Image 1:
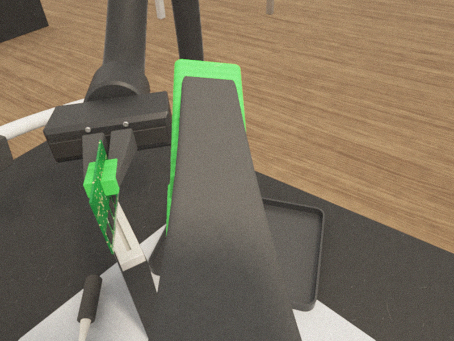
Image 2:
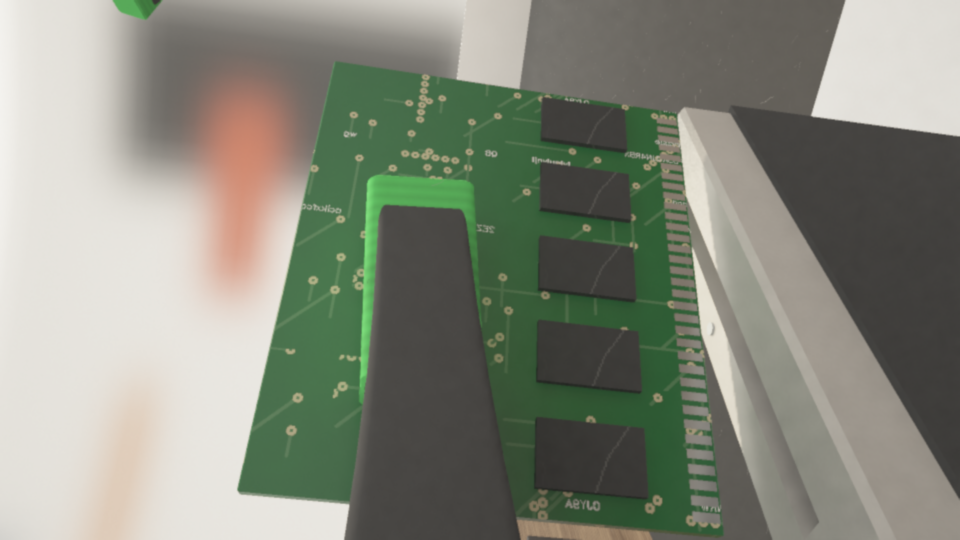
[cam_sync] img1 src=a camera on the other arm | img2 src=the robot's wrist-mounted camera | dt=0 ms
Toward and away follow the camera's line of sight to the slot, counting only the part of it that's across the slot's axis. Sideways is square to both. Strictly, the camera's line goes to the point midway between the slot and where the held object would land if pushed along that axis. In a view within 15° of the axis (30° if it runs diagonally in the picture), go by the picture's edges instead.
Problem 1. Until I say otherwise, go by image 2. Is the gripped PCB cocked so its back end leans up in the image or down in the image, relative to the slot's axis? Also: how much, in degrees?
Up, 0.8°
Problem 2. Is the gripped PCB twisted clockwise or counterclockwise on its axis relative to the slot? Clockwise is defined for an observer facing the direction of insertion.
Clockwise
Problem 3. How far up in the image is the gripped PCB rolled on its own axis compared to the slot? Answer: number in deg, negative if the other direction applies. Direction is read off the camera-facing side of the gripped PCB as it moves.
-20.7
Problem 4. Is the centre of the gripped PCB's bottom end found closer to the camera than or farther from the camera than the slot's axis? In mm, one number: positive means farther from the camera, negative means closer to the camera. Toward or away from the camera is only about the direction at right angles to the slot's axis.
2
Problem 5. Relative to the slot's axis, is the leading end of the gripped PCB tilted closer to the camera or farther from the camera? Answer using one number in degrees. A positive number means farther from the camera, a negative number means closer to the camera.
0.7
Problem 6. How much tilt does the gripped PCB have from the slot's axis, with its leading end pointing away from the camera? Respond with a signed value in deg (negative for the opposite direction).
0.7
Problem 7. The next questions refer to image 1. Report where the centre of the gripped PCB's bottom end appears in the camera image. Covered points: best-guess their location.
[115, 220]
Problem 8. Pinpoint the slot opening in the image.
[115, 220]
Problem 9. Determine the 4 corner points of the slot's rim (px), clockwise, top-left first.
[102, 195], [106, 194], [131, 249], [127, 251]
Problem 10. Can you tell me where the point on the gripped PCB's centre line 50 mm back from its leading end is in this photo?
[99, 177]
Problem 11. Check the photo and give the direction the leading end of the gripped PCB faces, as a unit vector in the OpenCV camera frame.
[0.04, 0.74, 0.67]
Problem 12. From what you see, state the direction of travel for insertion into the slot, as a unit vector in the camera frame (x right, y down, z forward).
[0.02, 0.75, 0.66]
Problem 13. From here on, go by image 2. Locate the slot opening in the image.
[722, 306]
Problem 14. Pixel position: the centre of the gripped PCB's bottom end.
[695, 291]
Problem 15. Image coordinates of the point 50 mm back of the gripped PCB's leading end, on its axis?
[362, 249]
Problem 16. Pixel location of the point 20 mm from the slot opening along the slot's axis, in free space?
[591, 291]
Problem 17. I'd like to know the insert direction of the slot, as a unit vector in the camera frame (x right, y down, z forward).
[0.99, 0.11, 0.09]
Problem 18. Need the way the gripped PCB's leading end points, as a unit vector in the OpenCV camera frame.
[0.99, 0.12, 0.10]
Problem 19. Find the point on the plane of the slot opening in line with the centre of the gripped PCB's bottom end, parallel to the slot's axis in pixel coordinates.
[718, 293]
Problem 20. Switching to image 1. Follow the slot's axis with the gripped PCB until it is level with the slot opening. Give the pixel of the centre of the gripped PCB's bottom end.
[116, 222]
